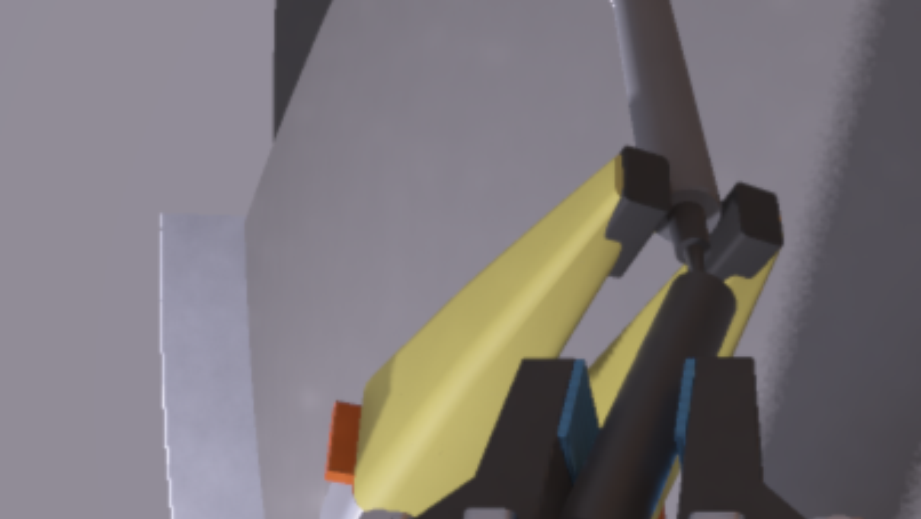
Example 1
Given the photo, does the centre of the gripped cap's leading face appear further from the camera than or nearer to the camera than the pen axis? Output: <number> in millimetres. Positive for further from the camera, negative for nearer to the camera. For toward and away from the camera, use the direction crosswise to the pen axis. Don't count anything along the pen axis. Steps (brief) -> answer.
Leading end at (703, 297), pen at (698, 276)
Gap along the axis ≈ 5.9 mm
Pushed straight on, it lands at (698, 273)
Its miss has a component of 3.3 px nearer to the camera
Scale that way ≈ 4.4 px/mm
Offset = 3.3 / 4.4 = 0.7 mm
Answer: -0.7
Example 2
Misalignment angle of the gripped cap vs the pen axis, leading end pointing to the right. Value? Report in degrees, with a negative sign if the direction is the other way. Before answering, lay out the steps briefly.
Leading end at (703, 297)
30 mm back along its center line: (643, 430)
If it were straight, that would be at (735, 439)
The difference has a component of 87.3 px to the left
At about 6.94 px/mm, that's 87.3 / 6.94 = 12.6 mm
Its rear end leans asin(12.6 / 30) = 25° that way, so its leading end points to the right
Answer: 25
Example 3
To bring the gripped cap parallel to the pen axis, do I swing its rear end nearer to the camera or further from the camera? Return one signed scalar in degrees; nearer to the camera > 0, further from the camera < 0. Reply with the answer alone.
-6
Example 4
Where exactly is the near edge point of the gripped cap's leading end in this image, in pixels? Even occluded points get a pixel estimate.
(699, 269)
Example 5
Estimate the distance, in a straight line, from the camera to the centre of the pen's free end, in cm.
18.0 cm
